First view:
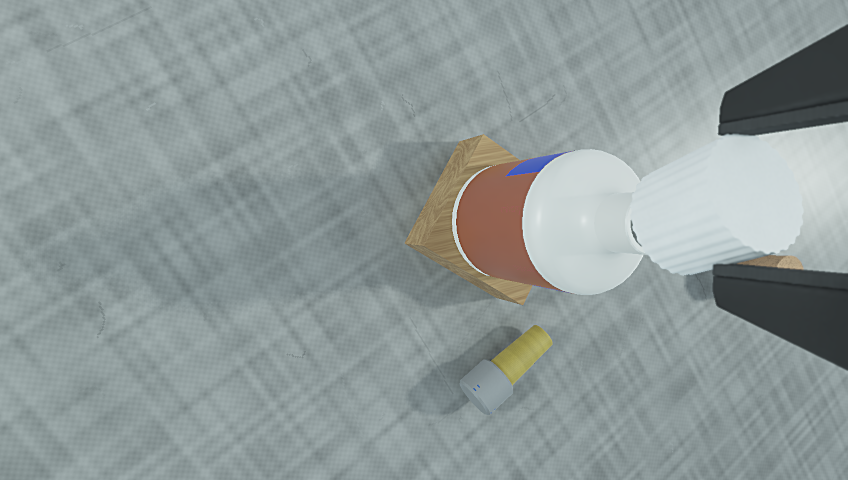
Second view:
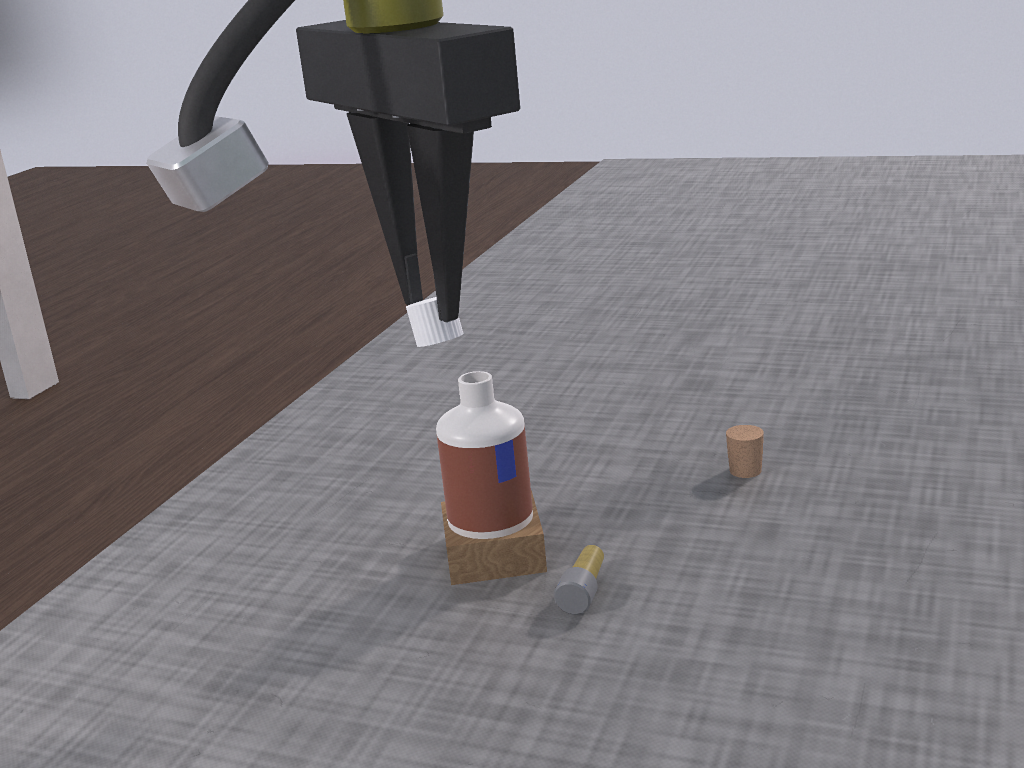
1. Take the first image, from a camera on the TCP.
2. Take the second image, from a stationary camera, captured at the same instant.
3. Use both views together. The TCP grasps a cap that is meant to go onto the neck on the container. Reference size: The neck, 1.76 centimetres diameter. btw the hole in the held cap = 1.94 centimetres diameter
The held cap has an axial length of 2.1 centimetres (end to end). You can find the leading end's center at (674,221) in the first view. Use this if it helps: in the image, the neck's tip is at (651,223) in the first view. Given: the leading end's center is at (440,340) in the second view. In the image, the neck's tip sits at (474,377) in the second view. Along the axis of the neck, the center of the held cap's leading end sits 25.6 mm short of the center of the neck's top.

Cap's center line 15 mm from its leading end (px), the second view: (432,311)
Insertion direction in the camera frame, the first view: [-0.36, -0.04, 0.93]
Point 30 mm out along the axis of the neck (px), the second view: (468,322)
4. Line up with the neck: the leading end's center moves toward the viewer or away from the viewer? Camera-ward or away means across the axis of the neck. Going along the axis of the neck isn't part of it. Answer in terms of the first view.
Away
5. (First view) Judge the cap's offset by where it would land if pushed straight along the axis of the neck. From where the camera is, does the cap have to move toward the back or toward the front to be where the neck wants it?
back
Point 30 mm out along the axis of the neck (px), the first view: (749,224)
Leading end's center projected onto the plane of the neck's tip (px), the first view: (599,221)
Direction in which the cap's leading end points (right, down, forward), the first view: [-0.34, 0.25, 0.91]
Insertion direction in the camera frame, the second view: [0.09, 0.92, 0.38]
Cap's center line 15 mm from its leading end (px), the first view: (731,200)
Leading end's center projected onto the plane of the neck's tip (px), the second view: (446,387)
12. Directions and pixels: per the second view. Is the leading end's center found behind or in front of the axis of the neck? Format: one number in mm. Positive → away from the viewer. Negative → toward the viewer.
-9
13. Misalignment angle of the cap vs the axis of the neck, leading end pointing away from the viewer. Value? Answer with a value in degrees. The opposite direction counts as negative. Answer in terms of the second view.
-14
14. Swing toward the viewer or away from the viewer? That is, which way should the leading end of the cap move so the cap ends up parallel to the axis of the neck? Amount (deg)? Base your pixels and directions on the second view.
14° away
